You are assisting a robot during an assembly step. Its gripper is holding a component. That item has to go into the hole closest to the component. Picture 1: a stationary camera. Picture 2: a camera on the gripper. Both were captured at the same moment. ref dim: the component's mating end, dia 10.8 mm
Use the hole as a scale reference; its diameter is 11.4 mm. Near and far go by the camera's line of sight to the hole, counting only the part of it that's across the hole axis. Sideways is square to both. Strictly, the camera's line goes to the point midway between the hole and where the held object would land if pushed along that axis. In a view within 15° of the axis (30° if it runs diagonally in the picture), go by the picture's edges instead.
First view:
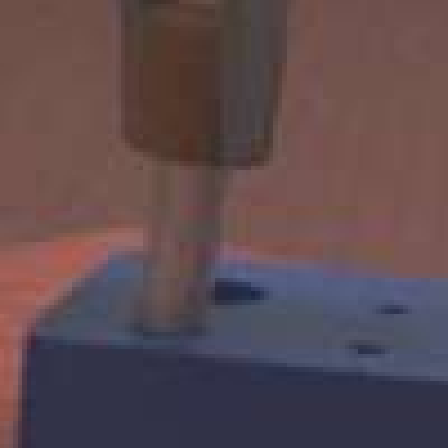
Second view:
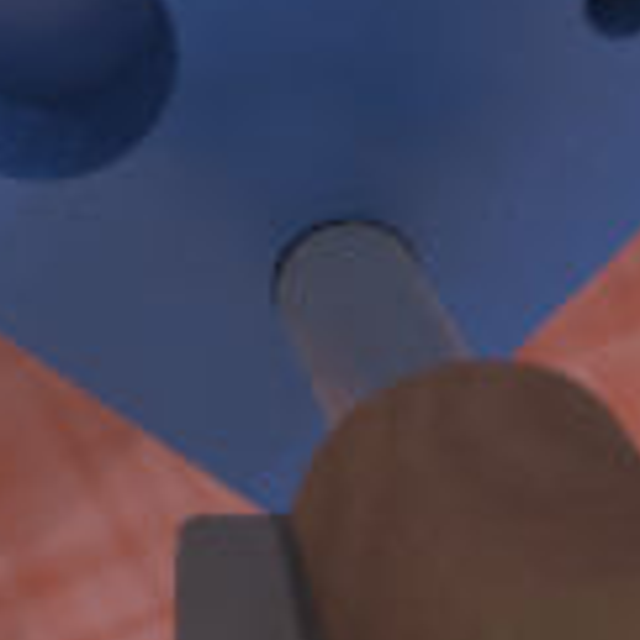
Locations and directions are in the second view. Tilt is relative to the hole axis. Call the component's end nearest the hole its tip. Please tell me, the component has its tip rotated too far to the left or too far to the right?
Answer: Too far to the left.

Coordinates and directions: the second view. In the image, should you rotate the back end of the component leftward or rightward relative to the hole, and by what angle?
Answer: Leftward, 4.1°
